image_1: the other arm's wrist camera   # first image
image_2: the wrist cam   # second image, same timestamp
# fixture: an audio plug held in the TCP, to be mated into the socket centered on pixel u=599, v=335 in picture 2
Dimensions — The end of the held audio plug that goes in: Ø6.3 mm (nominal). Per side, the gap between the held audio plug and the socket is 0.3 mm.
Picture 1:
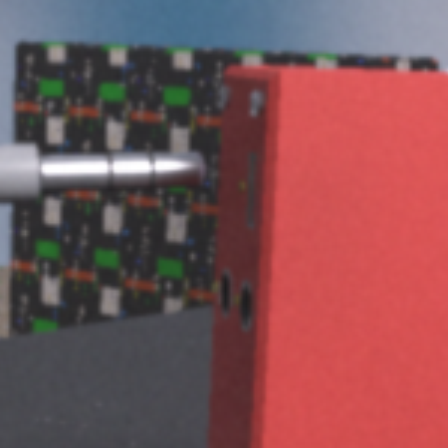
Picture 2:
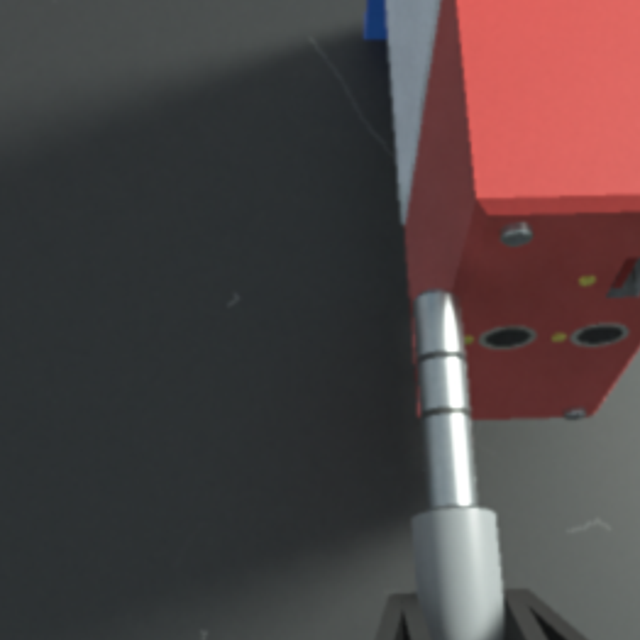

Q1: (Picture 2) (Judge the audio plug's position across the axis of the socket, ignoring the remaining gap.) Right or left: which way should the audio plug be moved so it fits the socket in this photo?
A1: right
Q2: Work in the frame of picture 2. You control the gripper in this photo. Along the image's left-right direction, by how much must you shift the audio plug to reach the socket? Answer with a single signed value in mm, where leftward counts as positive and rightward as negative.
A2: -22 mm
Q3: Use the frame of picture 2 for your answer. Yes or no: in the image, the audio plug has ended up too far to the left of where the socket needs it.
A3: Yes
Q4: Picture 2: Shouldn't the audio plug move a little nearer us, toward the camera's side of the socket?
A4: No
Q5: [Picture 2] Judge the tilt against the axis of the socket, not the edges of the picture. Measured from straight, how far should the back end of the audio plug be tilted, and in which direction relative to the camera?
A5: 2.5°, toward the camera
